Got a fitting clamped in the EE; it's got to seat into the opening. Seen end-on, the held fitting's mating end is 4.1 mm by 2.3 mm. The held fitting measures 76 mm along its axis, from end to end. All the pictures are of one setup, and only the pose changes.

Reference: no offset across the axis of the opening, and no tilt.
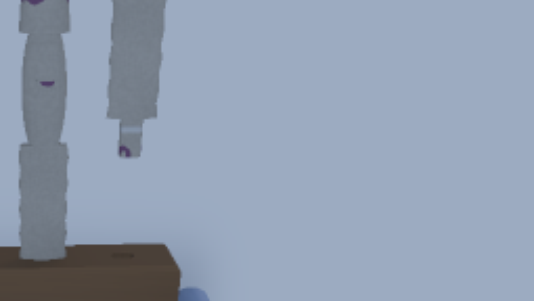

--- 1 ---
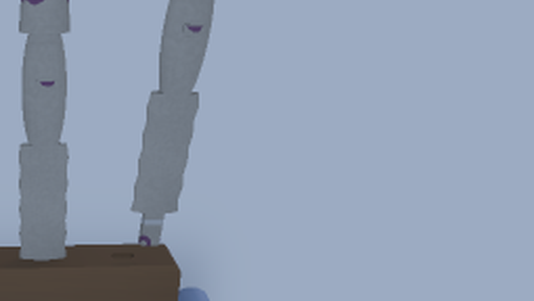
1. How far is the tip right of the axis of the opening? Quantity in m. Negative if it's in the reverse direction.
0.0049

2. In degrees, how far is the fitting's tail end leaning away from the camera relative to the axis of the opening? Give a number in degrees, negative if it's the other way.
-5

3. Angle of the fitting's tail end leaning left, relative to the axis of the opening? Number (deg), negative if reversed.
-5

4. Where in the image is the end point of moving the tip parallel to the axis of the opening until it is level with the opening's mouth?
x=147, y=256

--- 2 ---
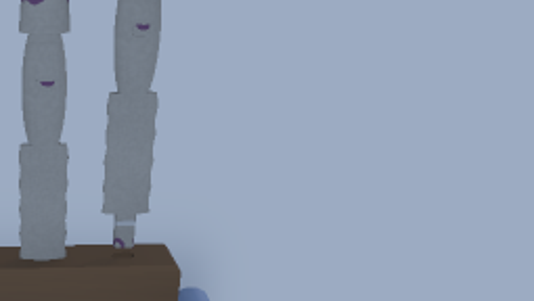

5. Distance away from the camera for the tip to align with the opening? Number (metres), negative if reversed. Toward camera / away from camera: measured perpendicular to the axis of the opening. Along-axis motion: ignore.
-0.0001

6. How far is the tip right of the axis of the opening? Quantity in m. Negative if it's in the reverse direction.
0.0000

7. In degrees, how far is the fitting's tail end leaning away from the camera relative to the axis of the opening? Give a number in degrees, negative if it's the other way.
0

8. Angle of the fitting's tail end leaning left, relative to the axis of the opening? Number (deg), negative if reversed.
0

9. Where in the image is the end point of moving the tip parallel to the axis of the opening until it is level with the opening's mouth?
x=122, y=255

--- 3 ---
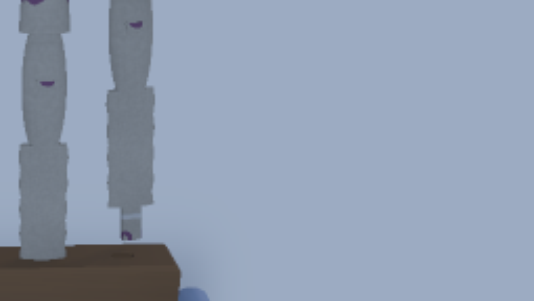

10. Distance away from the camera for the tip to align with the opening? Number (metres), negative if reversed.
-0.0048

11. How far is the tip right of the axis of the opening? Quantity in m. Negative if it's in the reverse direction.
0.0014

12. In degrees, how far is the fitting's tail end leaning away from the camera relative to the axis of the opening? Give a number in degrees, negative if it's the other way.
1

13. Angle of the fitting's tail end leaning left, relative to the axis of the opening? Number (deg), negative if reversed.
4

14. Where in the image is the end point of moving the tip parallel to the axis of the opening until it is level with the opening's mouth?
x=130, y=246

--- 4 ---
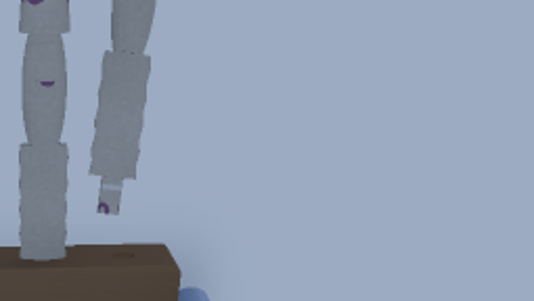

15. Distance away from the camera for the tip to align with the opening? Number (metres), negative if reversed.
0.0010

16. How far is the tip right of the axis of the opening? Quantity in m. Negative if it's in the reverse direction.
-0.0034

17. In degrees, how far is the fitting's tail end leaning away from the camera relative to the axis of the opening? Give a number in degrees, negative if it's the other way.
18

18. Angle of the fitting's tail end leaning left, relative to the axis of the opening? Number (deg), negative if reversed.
-4

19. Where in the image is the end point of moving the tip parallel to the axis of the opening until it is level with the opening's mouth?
x=105, y=256

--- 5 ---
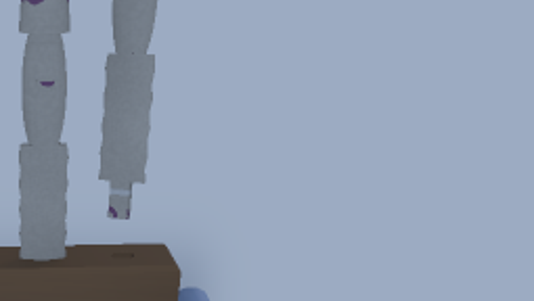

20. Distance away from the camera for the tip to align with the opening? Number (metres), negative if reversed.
0.0017

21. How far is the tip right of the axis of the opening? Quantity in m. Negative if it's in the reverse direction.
-0.0012

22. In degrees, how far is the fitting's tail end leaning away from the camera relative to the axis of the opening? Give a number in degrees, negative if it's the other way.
10

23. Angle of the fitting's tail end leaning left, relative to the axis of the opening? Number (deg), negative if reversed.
-1

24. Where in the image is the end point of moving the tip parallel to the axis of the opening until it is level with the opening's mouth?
x=116, y=258

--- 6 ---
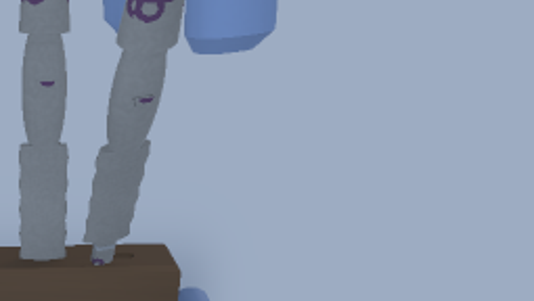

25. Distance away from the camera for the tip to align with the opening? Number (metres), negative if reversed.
0.0046

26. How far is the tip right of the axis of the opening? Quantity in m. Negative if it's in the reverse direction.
-0.0041

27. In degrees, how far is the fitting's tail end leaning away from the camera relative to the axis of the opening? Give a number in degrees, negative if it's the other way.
-28

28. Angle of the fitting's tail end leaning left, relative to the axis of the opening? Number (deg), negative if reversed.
-6

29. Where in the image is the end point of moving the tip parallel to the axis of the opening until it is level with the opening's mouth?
x=101, y=263

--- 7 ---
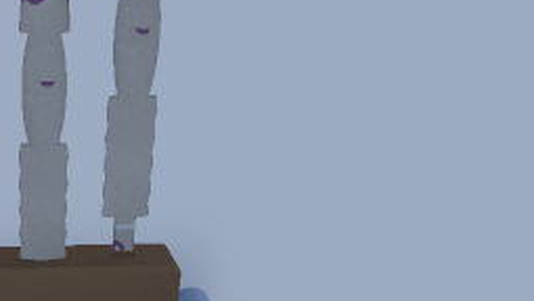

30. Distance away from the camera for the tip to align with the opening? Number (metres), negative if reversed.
-0.0001

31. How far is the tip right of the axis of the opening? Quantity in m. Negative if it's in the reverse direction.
0.0000

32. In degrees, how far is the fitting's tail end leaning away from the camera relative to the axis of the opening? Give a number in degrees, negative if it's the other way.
0

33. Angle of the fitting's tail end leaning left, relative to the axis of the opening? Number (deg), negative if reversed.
0

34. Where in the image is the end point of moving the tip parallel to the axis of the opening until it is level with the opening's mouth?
x=122, y=254
